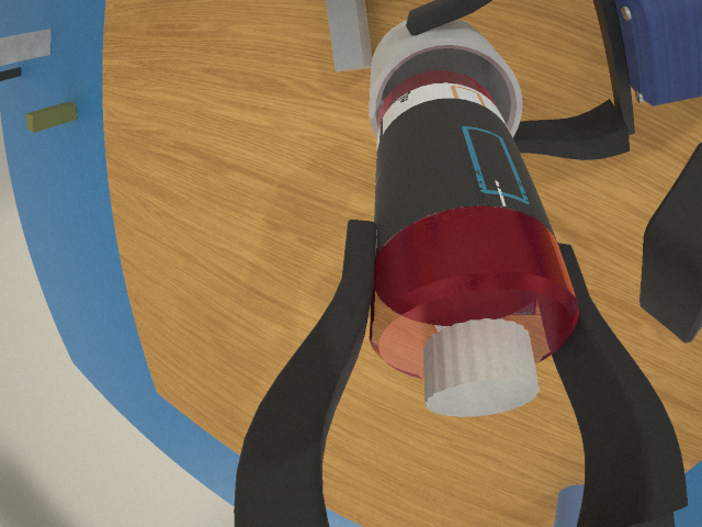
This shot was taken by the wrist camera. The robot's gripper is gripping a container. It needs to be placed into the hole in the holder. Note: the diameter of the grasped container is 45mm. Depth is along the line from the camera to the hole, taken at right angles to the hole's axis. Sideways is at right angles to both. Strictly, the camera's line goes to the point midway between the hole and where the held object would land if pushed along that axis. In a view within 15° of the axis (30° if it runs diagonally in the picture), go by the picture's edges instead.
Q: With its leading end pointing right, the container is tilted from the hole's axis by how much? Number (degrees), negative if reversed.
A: 1
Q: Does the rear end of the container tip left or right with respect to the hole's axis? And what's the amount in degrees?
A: 1° left
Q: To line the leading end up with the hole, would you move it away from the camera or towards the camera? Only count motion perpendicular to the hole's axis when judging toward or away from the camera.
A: towards
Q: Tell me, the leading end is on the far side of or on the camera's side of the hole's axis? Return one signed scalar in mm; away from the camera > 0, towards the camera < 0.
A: 3.4
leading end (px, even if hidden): (438, 123)
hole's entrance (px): (447, 112)
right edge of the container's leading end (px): (491, 111)
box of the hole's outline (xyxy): [380, 50, 512, 165]
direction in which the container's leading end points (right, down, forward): [0.05, -0.78, 0.63]
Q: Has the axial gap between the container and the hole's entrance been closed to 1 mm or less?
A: yes
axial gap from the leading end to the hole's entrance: 0.5 mm
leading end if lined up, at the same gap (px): (447, 113)
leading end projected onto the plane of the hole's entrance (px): (438, 123)
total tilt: 1°
